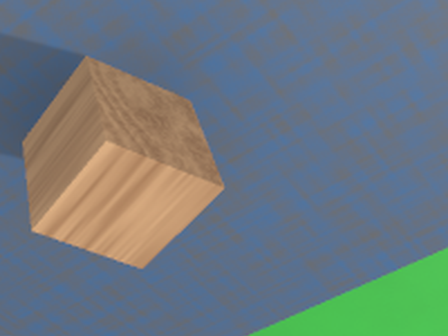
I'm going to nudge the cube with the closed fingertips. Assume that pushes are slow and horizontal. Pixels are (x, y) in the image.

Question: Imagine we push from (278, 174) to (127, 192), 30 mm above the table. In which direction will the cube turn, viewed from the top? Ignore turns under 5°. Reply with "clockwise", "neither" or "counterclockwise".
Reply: counterclockwise
